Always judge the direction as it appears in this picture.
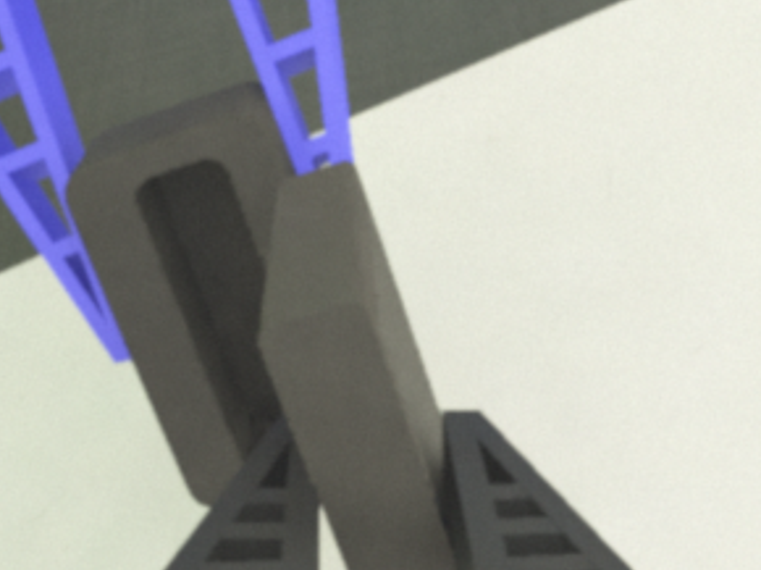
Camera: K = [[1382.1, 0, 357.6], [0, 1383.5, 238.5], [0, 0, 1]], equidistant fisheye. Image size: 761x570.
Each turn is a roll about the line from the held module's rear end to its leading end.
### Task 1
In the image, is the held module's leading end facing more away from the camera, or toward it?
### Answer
Away
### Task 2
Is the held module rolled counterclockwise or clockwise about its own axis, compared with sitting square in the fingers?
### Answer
Counterclockwise
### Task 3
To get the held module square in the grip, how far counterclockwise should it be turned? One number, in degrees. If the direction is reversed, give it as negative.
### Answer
-18
